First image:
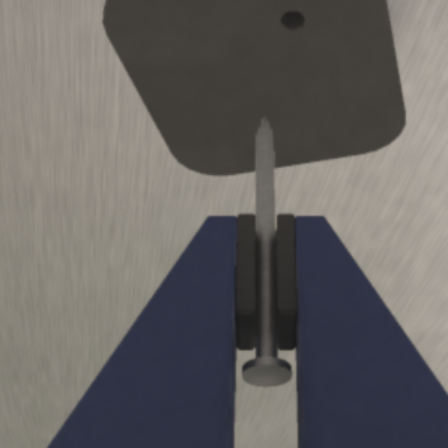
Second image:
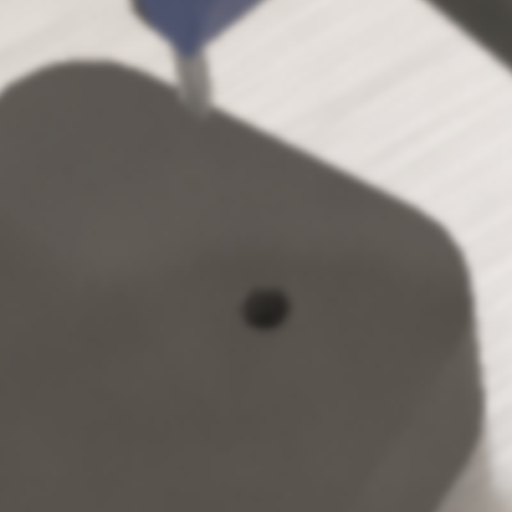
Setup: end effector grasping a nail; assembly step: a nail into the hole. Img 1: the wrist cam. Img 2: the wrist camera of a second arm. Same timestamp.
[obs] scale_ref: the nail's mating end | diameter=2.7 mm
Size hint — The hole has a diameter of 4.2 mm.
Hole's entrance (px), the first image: (292, 20)
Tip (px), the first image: (264, 116)
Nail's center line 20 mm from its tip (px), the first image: (265, 220)
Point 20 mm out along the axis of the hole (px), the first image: (295, 101)
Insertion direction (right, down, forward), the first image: [0.00, -0.75, 0.67]
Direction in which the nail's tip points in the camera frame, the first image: [-0.01, -0.73, 0.68]
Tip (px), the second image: (202, 118)
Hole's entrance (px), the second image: (265, 308)
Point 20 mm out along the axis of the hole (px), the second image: (237, 196)
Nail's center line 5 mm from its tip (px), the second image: (195, 86)
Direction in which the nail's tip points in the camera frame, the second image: [-0.02, 0.48, 0.88]
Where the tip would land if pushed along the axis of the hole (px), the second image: (239, 262)
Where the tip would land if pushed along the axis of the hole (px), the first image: (264, 14)
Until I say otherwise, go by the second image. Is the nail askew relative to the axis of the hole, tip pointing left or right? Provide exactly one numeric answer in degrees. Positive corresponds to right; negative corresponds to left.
-1
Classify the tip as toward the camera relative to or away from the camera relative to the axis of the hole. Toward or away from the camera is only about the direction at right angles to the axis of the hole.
Away
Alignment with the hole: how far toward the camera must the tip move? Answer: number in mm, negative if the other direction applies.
+5.1
